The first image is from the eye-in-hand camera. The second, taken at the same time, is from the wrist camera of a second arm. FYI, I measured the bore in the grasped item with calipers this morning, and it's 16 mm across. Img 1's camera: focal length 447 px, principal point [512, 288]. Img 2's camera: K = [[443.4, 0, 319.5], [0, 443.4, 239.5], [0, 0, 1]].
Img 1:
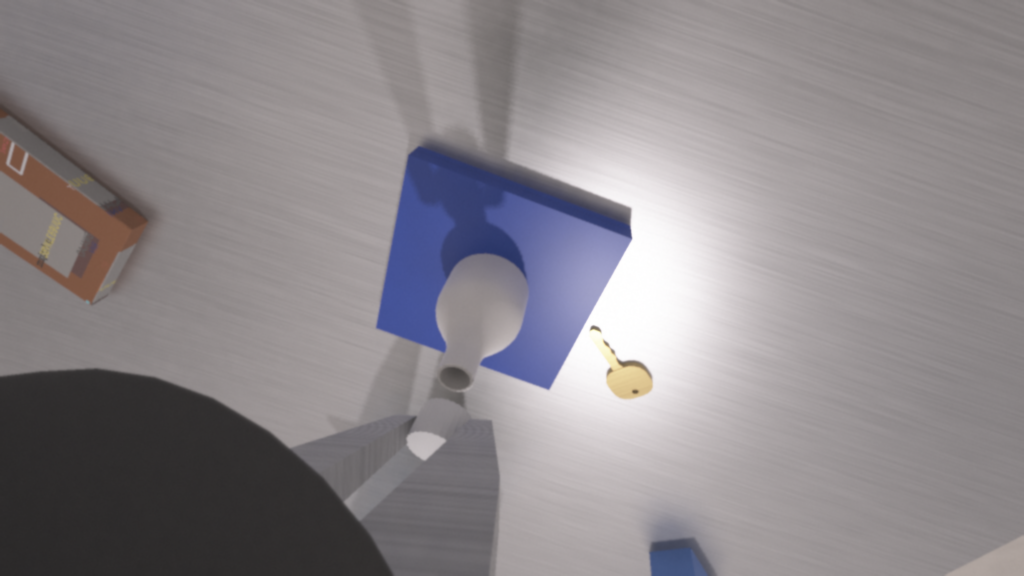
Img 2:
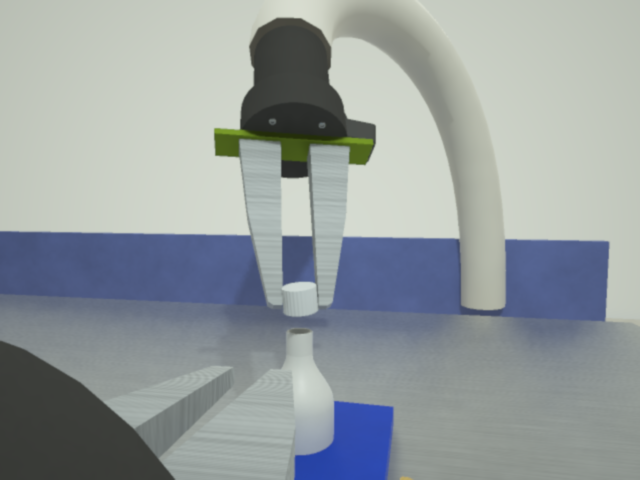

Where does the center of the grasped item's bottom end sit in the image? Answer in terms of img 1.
[447, 415]
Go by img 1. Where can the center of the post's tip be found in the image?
[454, 378]
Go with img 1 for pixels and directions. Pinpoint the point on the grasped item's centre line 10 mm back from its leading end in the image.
[437, 438]
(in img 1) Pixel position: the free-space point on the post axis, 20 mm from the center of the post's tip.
[439, 417]
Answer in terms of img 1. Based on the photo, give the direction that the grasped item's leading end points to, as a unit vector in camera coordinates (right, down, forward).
[0.26, -0.60, 0.76]
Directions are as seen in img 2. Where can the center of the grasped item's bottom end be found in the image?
[301, 310]
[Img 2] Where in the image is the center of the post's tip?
[299, 331]
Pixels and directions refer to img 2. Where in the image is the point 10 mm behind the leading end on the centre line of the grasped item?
[299, 294]
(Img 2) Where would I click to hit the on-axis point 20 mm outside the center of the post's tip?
[299, 298]
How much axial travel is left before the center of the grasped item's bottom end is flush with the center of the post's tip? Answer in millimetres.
13.7 mm
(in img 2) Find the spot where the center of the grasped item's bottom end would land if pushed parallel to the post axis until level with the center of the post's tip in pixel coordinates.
[300, 333]
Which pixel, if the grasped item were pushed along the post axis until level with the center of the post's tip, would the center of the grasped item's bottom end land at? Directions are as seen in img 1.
[457, 389]
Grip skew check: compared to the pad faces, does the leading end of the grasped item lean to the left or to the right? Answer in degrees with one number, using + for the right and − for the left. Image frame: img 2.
8
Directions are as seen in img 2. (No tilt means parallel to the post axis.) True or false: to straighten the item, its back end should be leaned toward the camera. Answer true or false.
false
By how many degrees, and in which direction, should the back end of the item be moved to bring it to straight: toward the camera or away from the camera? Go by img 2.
5°, away from the camera
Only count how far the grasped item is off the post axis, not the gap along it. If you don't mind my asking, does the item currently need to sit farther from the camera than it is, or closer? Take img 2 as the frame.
farther
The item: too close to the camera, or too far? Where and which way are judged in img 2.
Too close
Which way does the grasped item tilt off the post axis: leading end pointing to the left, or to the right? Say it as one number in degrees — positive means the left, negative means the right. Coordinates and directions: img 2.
-5
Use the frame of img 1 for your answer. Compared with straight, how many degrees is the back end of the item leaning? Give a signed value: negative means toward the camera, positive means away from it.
+6°
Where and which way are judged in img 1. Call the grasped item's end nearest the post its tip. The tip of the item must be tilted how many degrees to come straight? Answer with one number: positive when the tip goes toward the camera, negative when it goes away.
-6°
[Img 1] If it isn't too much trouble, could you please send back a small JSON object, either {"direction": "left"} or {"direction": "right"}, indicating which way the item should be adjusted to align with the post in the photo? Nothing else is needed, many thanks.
{"direction": "left"}
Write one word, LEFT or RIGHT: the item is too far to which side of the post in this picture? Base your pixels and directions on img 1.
RIGHT
